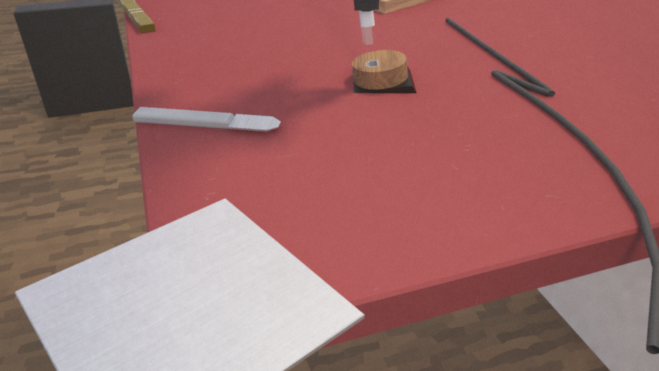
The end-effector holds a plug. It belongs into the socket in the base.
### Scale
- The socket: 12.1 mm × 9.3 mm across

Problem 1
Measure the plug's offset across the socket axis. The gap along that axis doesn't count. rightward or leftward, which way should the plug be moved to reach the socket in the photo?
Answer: rightward
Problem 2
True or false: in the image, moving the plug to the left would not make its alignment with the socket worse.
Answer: False
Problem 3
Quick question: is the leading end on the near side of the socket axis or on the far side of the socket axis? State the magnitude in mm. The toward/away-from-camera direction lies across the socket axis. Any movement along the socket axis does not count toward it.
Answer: Can't tell exactly from this view: somewhere between 10.0 mm to the near side and 0.0 mm. A closer look or another angle would help.
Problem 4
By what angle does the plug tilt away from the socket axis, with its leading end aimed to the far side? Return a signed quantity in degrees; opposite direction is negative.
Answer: -5
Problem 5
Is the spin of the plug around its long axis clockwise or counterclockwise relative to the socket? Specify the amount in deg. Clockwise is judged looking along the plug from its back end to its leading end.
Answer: Unclear from this view: probably between 29° clockwise and 6° counterclockwise. A closer look or another angle would help.
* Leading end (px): (369, 42)
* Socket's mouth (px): (373, 63)
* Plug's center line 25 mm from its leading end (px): (366, 13)
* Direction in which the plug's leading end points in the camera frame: [0.14, 0.86, 0.50]
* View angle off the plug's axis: 75°
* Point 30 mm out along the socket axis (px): (369, 30)
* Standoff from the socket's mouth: 20.9 mm
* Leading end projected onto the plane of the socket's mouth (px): (371, 65)
